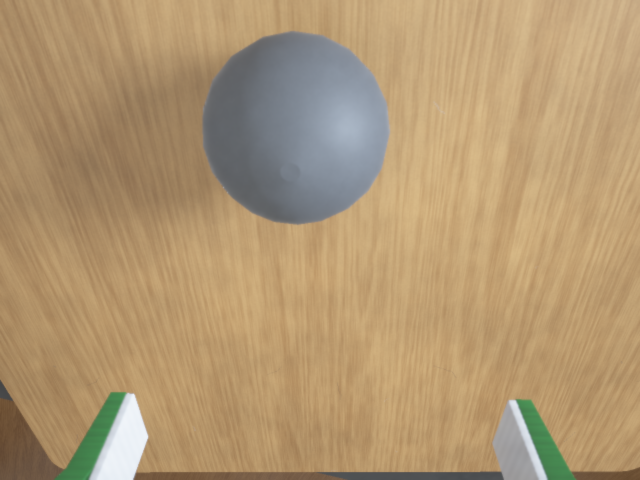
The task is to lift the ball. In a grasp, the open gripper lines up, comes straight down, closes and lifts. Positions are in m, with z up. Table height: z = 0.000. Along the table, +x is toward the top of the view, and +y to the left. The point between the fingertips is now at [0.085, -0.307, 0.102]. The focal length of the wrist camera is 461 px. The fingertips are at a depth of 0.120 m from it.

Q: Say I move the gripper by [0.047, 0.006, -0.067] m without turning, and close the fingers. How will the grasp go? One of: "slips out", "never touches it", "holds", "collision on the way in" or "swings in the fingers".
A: holds

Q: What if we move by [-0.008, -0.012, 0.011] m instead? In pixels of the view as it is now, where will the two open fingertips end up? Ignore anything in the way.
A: [181, 472] and [553, 479]
